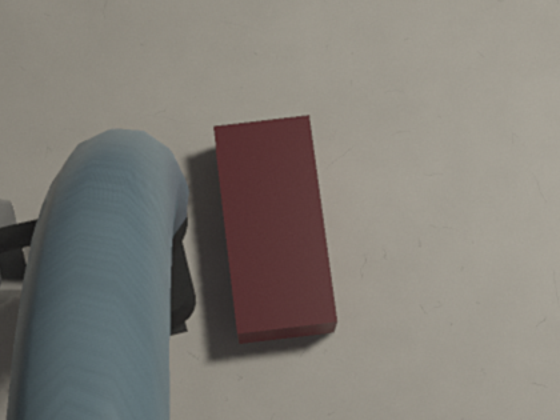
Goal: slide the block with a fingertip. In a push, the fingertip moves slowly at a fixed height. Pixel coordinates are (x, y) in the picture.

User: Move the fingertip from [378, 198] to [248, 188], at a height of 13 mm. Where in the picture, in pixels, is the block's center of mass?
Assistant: [274, 229]

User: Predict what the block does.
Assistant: It slides, and turns counterclockwise by about 35° (seen from above).
